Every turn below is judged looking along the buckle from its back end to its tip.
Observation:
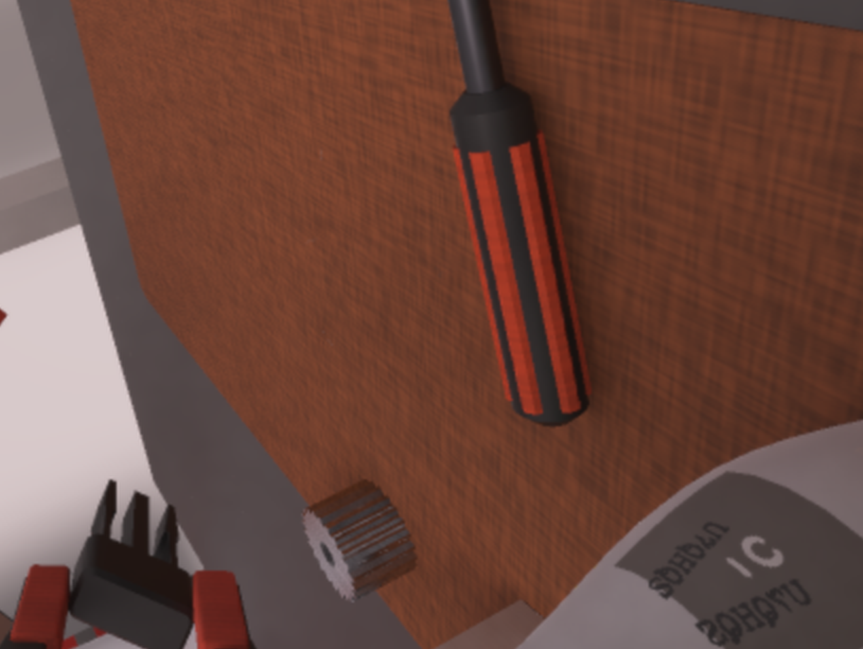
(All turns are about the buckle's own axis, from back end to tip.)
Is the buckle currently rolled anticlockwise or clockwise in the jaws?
clockwise

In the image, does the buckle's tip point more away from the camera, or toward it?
away
